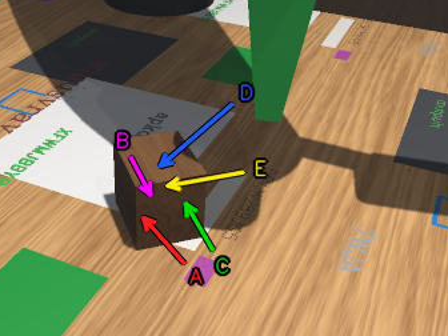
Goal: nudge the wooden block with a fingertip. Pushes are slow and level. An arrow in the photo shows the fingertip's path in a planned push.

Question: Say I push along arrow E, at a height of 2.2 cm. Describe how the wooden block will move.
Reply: It slides, and turns clockwise by about 35° (seen from above).
